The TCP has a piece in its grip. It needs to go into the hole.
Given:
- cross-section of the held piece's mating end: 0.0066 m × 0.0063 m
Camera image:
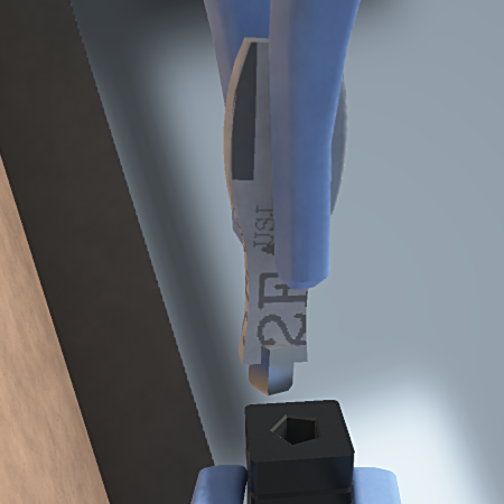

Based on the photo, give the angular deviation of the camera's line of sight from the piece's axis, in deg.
57
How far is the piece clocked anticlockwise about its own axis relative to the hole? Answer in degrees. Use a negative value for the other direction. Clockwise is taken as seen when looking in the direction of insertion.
4
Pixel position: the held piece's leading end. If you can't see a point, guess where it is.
x=271, y=385
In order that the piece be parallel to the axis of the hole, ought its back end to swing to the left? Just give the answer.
yes
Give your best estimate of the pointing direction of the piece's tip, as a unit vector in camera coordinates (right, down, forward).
[-0.07, 0.89, 0.46]
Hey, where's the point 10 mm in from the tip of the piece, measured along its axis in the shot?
x=274, y=326
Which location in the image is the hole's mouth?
x=297, y=428
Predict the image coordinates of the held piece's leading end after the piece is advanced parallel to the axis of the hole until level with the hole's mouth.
x=271, y=431
